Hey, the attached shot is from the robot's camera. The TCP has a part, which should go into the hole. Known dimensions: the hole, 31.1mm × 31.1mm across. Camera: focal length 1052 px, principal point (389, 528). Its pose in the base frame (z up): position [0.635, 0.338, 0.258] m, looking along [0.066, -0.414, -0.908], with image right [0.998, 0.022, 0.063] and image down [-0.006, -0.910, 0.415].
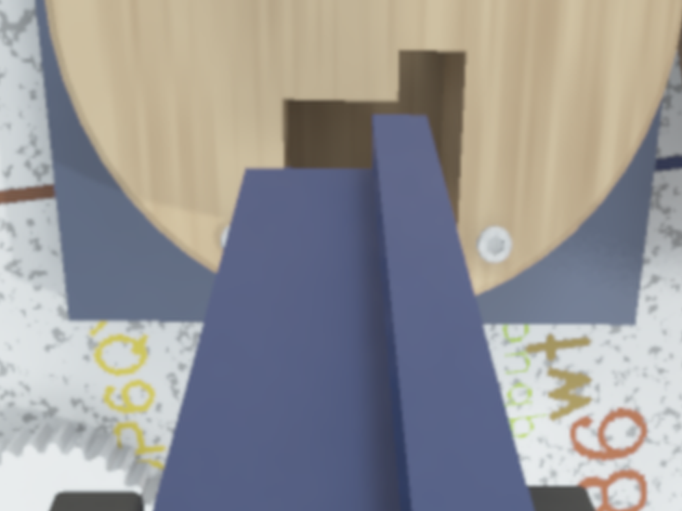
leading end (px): (335, 206)
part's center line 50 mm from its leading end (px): (332, 337)
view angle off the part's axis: 17°
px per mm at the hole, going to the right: 5.8
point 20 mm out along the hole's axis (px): (379, 158)
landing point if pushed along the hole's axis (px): (333, 189)
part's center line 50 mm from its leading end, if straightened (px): (342, 265)
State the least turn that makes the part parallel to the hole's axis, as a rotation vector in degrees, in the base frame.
[-10, 1, 0]
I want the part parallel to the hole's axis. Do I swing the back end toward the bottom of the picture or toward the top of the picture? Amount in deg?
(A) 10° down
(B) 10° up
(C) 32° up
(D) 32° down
B
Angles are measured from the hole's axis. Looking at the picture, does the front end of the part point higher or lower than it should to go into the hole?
higher
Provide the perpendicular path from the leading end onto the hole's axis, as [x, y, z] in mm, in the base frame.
[6.9, 7.2, 0.0]
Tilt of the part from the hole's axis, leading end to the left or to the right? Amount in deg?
right, 1°
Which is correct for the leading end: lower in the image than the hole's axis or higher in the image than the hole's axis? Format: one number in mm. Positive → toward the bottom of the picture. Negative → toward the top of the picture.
7.1
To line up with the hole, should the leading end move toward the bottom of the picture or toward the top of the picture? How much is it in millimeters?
up, 7.1 mm
